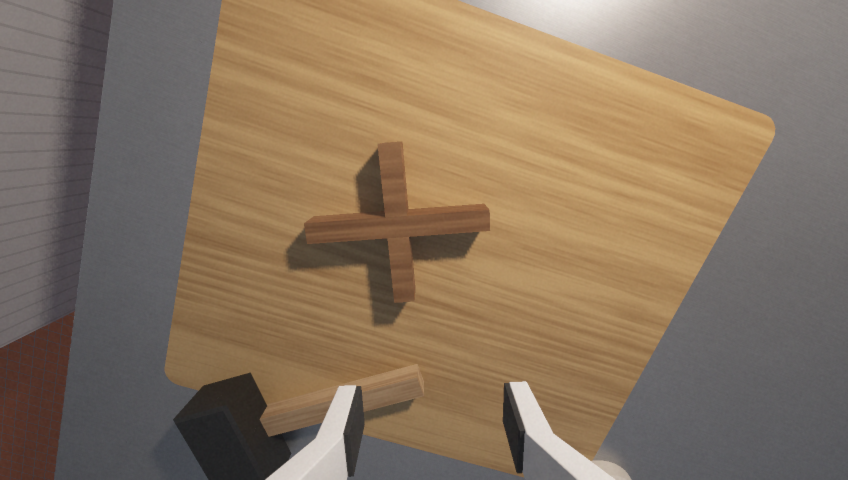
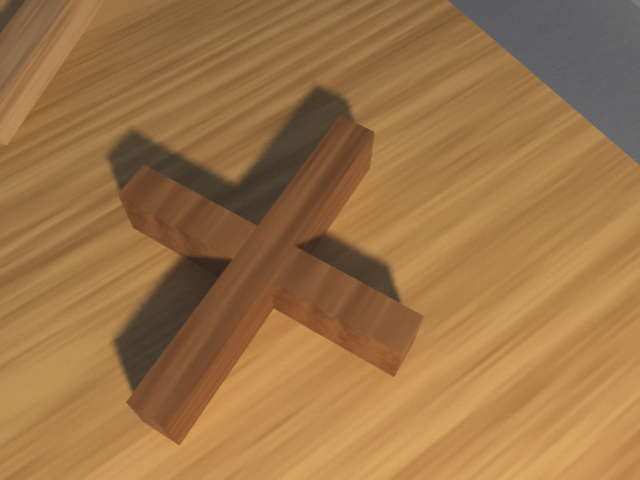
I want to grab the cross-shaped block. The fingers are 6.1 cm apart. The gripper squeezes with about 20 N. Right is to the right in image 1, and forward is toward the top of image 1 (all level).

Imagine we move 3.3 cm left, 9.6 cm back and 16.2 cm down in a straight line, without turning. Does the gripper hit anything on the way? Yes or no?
No
